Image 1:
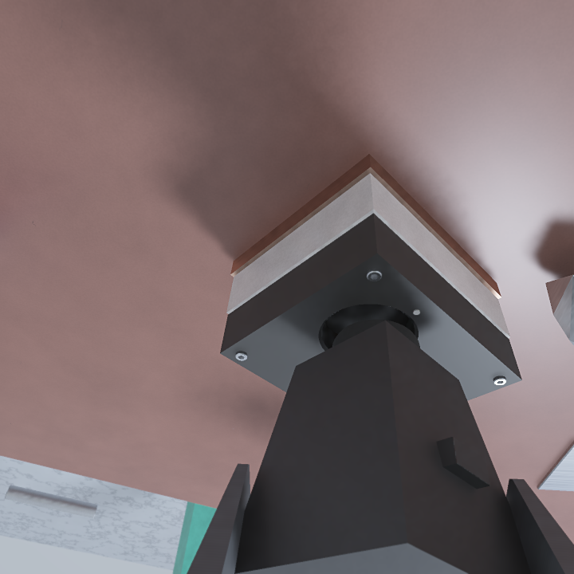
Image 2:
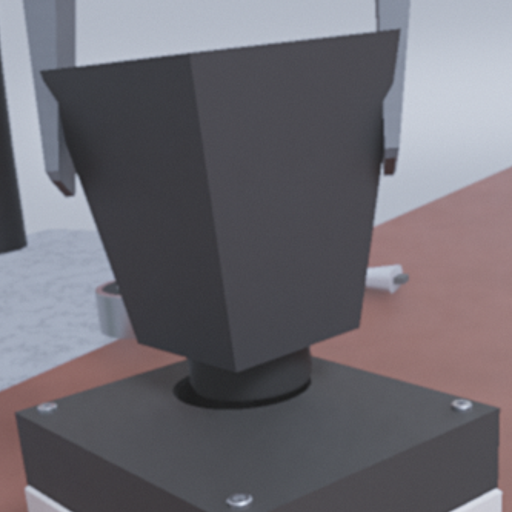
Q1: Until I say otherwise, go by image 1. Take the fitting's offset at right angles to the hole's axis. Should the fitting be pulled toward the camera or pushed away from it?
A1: pulled
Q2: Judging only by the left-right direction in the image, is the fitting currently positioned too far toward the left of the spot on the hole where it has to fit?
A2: No
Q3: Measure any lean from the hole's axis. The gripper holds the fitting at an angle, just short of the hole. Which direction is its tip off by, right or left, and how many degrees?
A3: Right, 1.9 degrees
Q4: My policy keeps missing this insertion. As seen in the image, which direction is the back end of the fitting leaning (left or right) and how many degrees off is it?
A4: Left, 1.9 degrees
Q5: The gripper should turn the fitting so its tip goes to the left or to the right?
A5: So the tip goes to the left.
